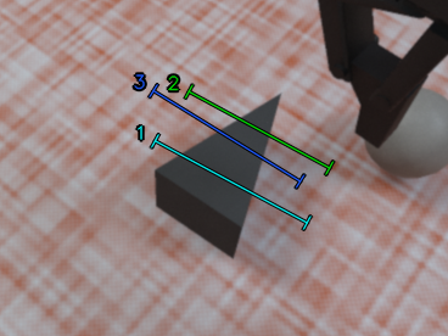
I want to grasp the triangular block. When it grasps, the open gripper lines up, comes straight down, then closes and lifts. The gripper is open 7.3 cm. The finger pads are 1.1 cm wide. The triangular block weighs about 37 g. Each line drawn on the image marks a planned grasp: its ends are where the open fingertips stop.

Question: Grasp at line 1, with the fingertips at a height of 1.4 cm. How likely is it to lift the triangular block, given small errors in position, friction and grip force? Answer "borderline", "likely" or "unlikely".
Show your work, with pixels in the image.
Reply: Open fingertips: [155, 140] and [307, 222]
Way in: clear.
The fingers overlap it by 1.9 cm from their tips.
Width at the pads: 2.8 cm
Once gripped, the pads press on it about 20° from head-on.
Weight: about 37 g
Center of mass: [223, 179], 0.2 cm horizontally from the middle of where it's gripped
The pads can hold that.
Answer: likely
